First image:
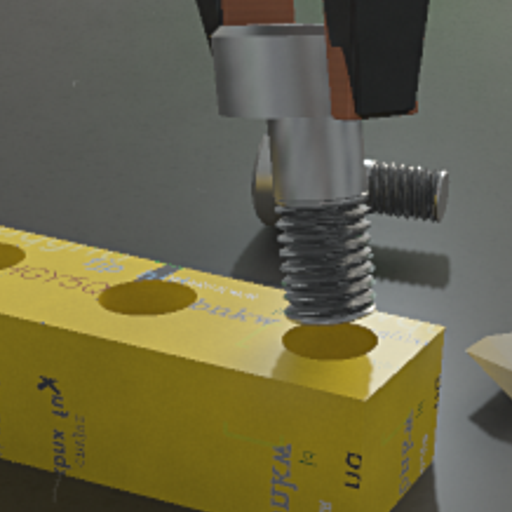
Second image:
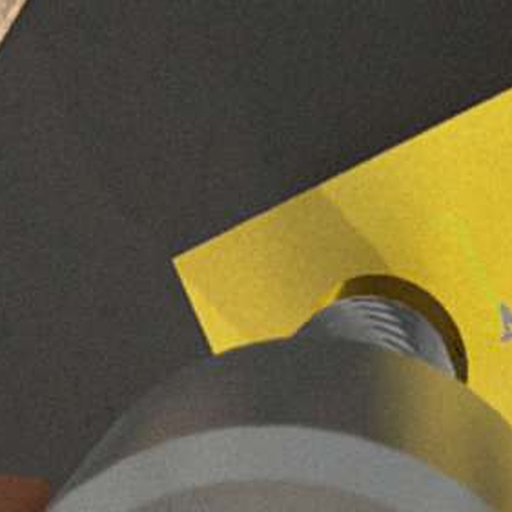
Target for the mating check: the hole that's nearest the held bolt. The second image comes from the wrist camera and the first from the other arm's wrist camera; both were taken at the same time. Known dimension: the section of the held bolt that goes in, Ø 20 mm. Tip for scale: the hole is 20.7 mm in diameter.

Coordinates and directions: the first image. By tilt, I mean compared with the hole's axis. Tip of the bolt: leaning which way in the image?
Right

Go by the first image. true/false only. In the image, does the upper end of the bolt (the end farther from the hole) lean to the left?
true

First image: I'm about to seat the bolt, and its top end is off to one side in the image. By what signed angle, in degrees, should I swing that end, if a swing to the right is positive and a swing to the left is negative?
7°

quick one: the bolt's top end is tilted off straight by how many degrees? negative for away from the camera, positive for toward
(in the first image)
-10°

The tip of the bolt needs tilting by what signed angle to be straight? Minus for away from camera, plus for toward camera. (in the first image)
-10°

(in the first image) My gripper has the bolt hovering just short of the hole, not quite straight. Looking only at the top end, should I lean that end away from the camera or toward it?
Toward the camera.
